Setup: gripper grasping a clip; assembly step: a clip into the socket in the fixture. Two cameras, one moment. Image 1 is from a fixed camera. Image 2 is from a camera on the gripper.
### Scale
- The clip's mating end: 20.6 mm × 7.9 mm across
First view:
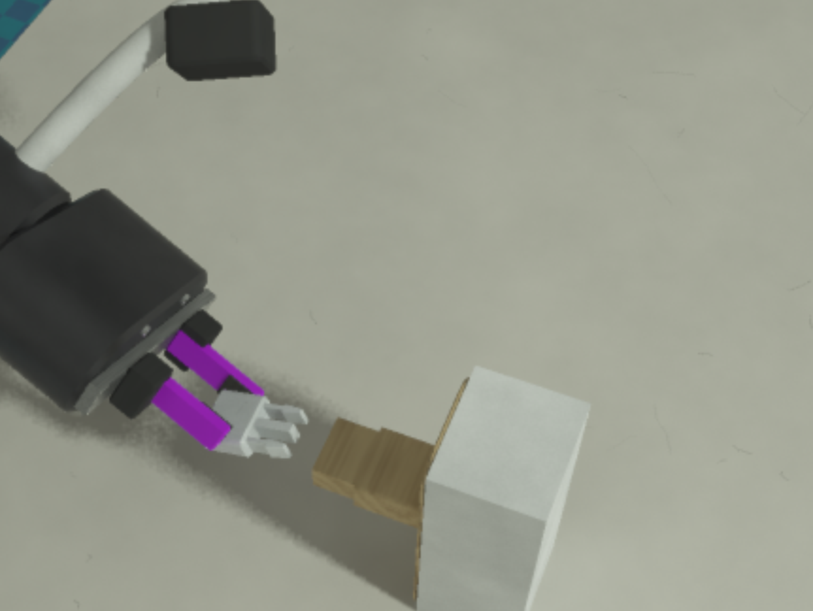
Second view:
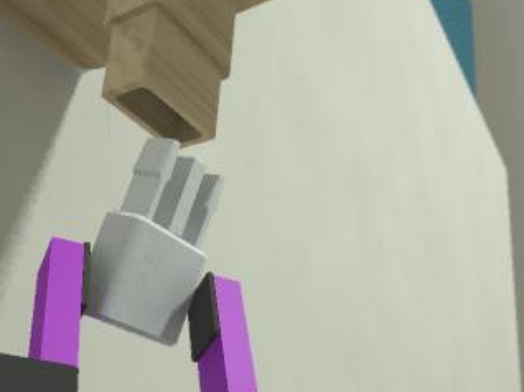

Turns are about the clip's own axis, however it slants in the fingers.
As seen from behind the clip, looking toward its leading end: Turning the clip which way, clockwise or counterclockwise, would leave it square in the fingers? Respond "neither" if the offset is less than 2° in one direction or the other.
counterclockwise
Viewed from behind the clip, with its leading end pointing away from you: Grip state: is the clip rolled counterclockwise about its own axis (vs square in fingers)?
no
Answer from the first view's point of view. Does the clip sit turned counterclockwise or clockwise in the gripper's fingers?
counterclockwise
